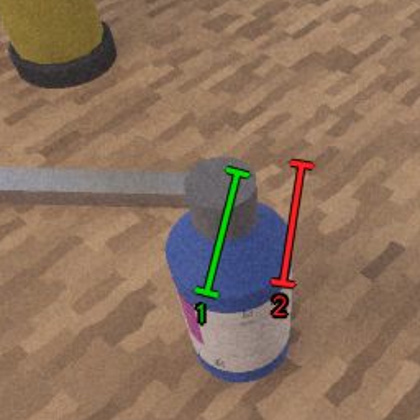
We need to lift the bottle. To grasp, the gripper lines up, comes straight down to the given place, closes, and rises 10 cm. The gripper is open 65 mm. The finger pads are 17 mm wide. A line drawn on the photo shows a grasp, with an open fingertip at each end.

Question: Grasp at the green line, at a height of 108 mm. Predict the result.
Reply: It's held firmly, and lifts cleanly.
